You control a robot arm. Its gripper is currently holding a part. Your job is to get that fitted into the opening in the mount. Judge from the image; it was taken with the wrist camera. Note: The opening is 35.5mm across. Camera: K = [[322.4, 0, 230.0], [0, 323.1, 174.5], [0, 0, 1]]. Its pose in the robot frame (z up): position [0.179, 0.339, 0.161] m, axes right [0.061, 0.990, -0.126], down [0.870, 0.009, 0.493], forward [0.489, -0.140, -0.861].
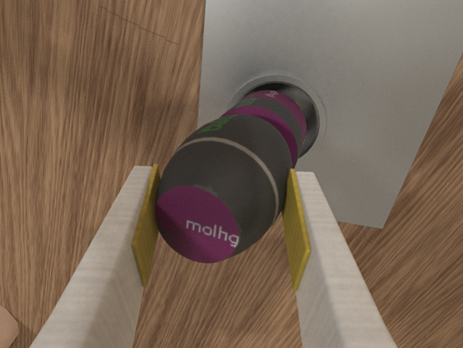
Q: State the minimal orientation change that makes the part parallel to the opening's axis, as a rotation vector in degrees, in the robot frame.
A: [-11, 4, 0]
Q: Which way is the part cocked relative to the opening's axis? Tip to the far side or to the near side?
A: Far side
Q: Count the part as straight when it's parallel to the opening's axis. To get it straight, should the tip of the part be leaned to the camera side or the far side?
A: Lean it 4° to the camera side.
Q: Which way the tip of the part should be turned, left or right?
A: It should be turned to the left.
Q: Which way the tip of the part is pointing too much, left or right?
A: It points too much to the right.
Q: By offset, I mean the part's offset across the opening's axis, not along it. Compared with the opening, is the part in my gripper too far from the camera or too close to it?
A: It's too close to the camera.
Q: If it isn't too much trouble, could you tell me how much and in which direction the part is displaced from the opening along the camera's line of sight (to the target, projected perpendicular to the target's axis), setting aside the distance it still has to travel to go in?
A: 1 mm toward the camera
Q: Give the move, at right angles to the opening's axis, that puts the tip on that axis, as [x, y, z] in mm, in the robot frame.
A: [0.9, 2.3, 0.0]
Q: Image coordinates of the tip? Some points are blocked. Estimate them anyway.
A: (268, 128)
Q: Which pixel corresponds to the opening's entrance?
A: (274, 126)
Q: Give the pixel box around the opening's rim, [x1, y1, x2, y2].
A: [232, 83, 317, 163]
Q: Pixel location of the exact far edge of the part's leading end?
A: (266, 161)
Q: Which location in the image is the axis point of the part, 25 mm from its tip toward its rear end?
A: (252, 149)
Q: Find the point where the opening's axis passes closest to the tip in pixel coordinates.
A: (274, 130)
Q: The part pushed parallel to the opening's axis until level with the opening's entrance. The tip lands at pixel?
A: (268, 124)
